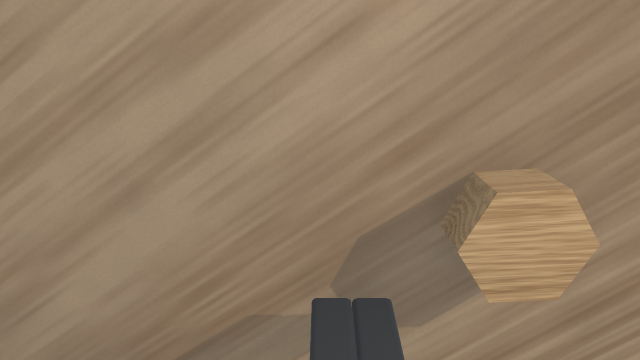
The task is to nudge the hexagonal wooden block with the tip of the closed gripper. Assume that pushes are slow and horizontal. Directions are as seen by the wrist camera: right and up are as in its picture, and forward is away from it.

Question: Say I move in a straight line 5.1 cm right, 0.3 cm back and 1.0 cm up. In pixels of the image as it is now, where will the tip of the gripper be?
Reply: [506, 286]

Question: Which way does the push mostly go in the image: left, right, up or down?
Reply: right

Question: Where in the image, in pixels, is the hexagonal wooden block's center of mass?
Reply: [514, 233]

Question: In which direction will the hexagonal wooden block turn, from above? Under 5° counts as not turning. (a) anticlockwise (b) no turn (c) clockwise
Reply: a

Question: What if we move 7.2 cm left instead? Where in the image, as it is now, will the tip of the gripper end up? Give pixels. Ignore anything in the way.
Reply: [137, 312]
